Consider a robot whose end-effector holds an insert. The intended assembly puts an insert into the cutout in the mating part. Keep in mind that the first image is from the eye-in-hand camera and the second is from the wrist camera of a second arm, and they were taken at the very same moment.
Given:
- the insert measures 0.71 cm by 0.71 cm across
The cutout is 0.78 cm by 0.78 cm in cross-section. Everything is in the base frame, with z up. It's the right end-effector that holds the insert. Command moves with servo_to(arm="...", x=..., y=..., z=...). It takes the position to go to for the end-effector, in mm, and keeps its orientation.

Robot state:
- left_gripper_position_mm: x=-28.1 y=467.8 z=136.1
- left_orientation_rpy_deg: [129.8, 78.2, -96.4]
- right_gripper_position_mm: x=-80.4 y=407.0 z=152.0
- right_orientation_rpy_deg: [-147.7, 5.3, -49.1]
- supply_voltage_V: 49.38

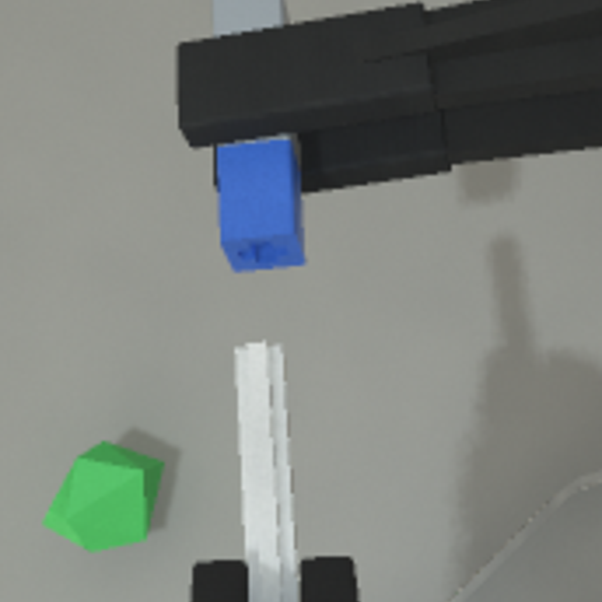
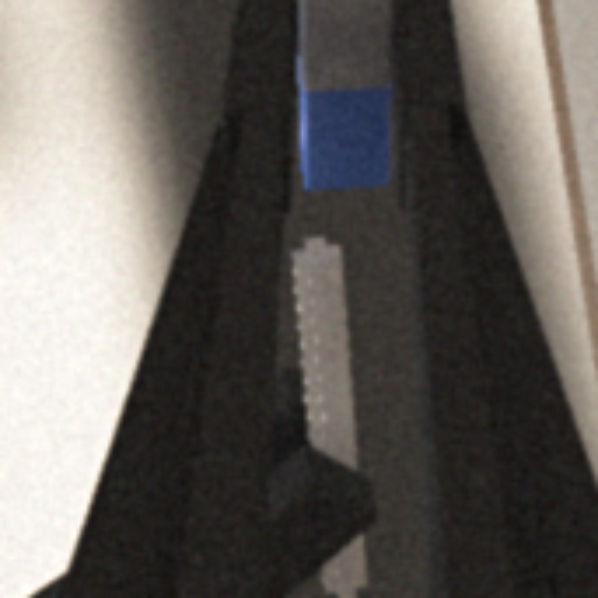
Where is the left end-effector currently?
x=-28.1 y=467.8 z=136.1

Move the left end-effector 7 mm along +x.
servo_to(arm="left", x=-21.1, y=467.8, z=136.1)
